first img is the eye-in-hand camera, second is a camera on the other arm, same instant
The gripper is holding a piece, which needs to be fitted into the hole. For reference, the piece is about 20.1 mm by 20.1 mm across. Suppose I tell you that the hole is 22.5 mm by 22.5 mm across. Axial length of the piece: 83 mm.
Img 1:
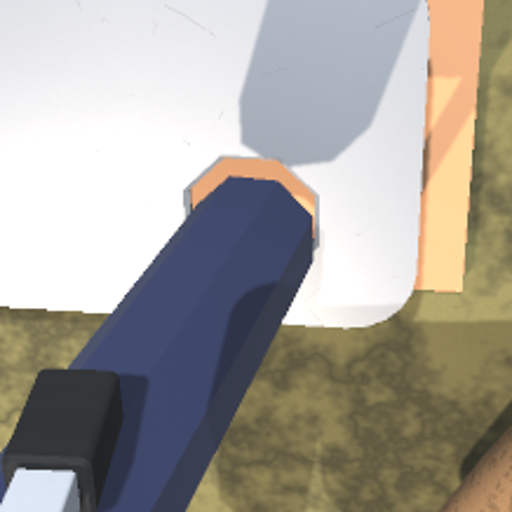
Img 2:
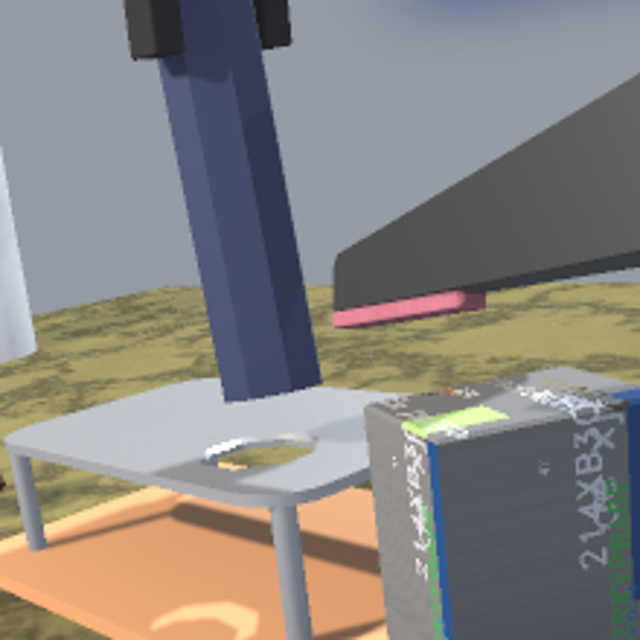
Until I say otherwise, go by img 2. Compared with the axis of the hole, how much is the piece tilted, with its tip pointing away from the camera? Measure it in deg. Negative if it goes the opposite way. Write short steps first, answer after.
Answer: If it were straight, the piece would be seen about 78° from end-on
It's seen about 86° from end-on
Its tail end leans 86 - 78 = 8° away from the camera, so its tip points towards the camera
Answer: -8
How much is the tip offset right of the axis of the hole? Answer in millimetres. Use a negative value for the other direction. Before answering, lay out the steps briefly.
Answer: Tip at (274, 392), hole at (260, 450)
Gap along the axis ≈ 11.8 mm
Pushed straight in, it lands at (281, 446)
Its miss has a component of 20.8 px right
Scale that way ≈ 4.78 px/mm
Offset = 20.8 / 4.78 = 4.4 mm
Answer: +4.4
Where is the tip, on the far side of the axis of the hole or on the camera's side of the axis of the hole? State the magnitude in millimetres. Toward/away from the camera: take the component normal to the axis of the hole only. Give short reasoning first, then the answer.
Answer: Img 2: tip at (274, 392), hole at (260, 450)
Img 1: tip at (254, 232), hole at (251, 218)
Let g be the gap along the axis, d the offset away from img 2's camera, and s the offset to the right in img 2
s ≈ 4.4 mm
In img 2 it looks 11.6 mm out along the axis: 0.97 g + 0.26 d = 11.6
In img 1 it looks 1.3 mm across the axis (right is positive): -0.91 d + 0.41 s = 1.3
Solving: g = 11.8 mm, d = 0.6 mm
Answer: Far side, 0.6 mm
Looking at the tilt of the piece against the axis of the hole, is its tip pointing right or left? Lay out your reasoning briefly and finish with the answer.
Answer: Tip at (274, 392)
50 mm back along its center line: (227, 147)
If it were straight, that would be at (242, 141)
The difference has a component of 14.9 px left
At about 5.08 px/mm, that's 14.9 / 5.08 = 2.9 mm
Its tail end leans asin(2.9 / 50) = 3° that way, so its tip points right
Answer: Right
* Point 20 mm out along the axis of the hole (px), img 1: (233, 276)
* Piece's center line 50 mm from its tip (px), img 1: (145, 402)
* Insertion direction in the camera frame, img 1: [0.15, -0.45, 0.88]
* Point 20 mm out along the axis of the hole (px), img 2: (248, 356)
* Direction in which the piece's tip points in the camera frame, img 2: [0.19, 0.97, 0.13]
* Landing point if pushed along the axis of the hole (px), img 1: (264, 200)
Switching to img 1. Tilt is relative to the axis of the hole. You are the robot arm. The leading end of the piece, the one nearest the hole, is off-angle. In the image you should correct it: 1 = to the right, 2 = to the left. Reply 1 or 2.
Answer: 2
